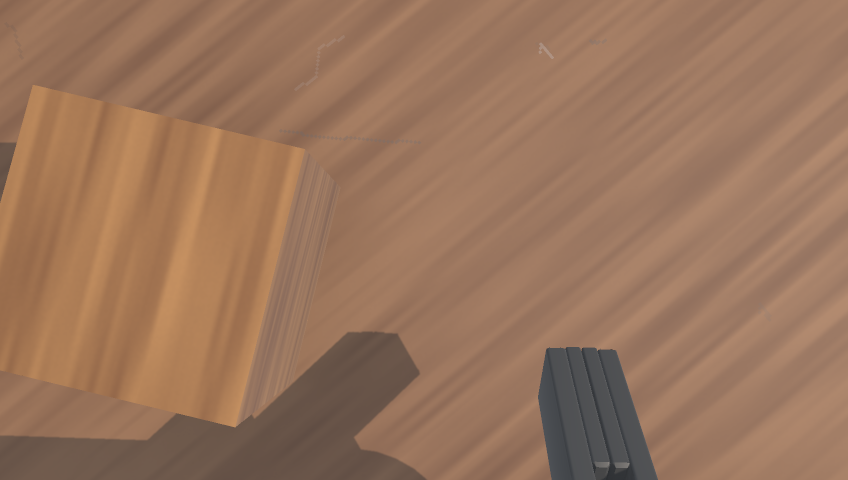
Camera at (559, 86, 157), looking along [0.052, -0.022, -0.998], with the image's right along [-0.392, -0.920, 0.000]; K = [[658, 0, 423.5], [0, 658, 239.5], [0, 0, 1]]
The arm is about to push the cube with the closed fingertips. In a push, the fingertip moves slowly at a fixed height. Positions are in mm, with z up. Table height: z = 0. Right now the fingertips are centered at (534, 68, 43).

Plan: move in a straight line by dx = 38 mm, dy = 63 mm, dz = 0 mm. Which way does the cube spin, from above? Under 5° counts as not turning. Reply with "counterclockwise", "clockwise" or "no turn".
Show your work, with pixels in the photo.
The push goes from (575, 371) to (149, 311).
In the photo, it goes mostly left.
The center of mass is at (184, 257). Projected to the push's height, it's at (142, 254).
The push's line passes below the center of mass.
Pushing left, below the center of mass, turns it clockwise.
Answer: clockwise
